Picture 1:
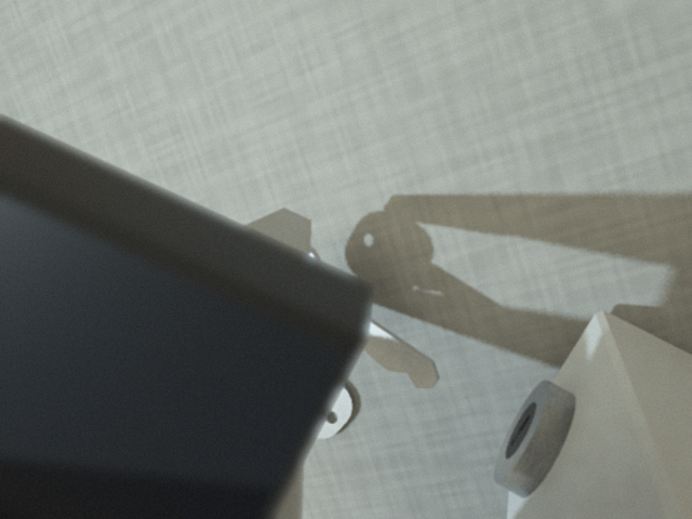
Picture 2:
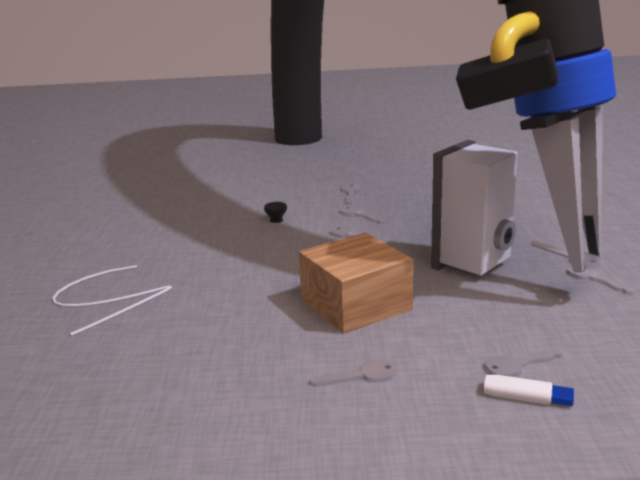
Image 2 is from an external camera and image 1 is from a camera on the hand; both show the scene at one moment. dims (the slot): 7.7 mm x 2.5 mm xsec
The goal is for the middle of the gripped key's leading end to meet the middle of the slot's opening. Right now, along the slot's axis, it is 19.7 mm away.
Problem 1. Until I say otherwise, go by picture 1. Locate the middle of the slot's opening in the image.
(520, 430)

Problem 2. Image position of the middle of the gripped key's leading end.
(436, 383)

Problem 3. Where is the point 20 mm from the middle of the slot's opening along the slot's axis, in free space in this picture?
(434, 382)

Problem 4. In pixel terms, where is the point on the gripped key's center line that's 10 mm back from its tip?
(397, 356)

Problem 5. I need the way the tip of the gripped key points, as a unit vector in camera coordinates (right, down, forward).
[0.82, 0.54, -0.18]

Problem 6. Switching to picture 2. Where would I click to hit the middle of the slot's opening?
(508, 235)

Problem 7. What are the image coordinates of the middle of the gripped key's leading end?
(531, 242)

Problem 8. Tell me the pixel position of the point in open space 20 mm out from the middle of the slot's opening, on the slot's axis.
(532, 242)

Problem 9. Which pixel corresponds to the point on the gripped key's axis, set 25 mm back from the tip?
(561, 252)

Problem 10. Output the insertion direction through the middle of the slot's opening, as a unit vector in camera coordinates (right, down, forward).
[-0.72, -0.24, 0.65]

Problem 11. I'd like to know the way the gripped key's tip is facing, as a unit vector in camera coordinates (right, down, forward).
[-0.65, -0.30, 0.70]

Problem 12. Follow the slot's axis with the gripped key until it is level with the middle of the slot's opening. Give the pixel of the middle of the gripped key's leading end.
(508, 235)

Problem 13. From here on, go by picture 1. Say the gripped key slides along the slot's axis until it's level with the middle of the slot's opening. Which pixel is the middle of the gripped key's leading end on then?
(520, 429)

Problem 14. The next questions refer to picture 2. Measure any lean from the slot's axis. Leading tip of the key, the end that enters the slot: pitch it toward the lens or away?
Toward the lens

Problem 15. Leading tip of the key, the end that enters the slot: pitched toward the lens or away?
Away

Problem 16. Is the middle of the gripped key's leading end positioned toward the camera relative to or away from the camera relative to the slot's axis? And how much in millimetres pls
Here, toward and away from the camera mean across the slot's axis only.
0.1 mm away

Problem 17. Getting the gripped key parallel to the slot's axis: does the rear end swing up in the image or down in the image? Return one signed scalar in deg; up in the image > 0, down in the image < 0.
4

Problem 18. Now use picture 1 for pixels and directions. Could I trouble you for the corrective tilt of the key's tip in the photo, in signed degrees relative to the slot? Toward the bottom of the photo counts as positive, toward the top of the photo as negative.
-5°

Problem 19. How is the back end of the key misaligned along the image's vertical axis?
Tilted up
